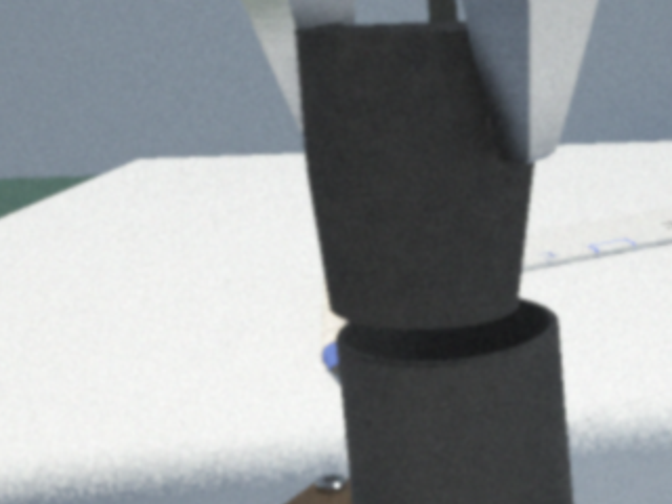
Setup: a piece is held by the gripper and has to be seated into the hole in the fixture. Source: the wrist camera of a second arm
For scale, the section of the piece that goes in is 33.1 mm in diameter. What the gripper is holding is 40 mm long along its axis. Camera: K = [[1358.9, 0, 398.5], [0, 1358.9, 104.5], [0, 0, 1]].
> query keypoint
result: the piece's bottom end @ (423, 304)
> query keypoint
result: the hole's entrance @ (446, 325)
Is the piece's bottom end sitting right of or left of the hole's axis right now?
left

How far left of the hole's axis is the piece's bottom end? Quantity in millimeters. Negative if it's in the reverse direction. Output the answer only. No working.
+3

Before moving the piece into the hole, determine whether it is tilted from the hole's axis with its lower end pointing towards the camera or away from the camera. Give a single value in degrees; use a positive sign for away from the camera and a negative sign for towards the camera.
-3

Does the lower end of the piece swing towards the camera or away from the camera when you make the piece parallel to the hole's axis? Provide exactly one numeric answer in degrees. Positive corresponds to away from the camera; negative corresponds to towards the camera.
+3

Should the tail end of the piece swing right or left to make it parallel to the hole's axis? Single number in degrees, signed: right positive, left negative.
-4

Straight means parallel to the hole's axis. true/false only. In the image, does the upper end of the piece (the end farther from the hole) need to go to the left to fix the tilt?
true

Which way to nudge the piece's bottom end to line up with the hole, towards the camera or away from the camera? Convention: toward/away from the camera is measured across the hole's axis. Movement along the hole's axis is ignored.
away

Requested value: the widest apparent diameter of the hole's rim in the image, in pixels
208

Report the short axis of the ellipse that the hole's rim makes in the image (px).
64

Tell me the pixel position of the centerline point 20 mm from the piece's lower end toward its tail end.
(420, 168)

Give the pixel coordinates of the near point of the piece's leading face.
(425, 329)

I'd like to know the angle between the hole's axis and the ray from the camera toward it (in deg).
72

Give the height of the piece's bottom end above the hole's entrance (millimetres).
9

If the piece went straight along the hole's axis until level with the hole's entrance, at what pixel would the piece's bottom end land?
(429, 366)
